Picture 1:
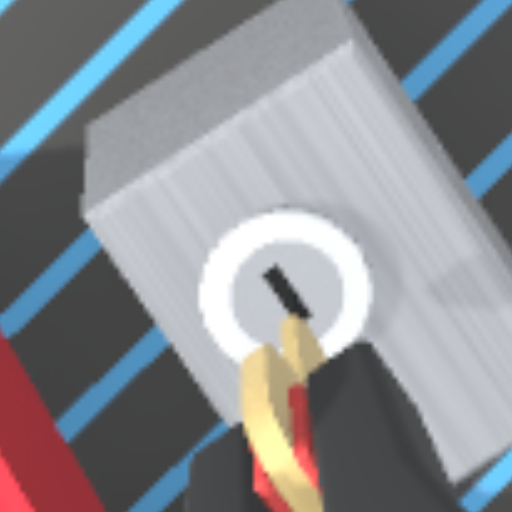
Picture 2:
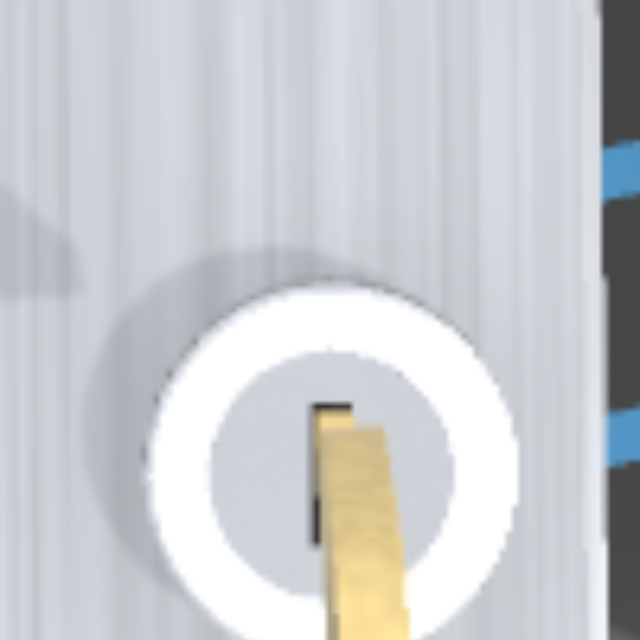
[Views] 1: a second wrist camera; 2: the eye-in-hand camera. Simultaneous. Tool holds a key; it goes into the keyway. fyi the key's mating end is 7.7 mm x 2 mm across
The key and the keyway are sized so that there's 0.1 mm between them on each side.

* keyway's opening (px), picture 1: (287,295)
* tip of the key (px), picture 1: (304,335)
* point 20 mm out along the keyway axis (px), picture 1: (302,371)
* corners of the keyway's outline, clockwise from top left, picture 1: (261,274), (277,264), (313,316), (297,326)
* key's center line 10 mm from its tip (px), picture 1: (309,368)
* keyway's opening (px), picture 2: (331,475)
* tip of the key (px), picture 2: (334,454)
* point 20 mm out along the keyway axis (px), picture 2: (348,582)
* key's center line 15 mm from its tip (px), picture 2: (347,557)
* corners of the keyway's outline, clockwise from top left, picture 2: (310,402), (350,402), (351,547), (311,548)
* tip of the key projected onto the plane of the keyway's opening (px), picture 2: (329,425)
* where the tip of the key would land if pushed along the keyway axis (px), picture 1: (300,313)
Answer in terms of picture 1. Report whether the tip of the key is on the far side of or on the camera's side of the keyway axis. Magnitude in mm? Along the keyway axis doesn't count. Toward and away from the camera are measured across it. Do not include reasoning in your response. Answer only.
3 mm to the far side
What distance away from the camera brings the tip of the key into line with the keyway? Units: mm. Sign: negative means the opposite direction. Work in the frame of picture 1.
-3
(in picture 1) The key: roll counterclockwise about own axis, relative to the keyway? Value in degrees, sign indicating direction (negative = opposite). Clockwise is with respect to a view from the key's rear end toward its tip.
2.0
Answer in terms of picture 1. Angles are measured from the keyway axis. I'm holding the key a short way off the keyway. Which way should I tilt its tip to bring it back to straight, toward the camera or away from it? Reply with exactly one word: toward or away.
toward
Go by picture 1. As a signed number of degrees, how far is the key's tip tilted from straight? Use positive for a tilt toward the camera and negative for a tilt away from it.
-4.3°
